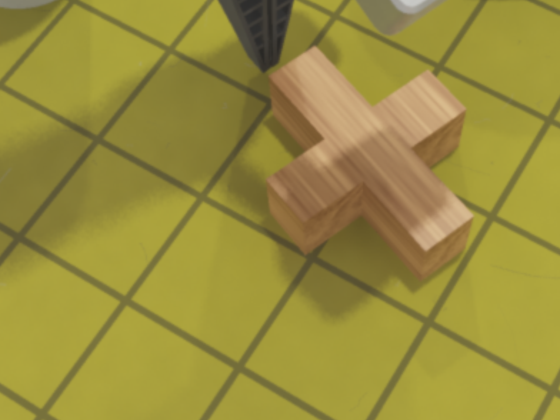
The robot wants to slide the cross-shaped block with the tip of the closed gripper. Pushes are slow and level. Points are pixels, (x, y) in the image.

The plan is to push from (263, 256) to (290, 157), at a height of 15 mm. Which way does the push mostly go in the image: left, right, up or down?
up

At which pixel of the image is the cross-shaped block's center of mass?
(366, 161)

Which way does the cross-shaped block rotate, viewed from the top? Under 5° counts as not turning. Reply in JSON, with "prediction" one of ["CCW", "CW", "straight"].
{"prediction": "CW"}
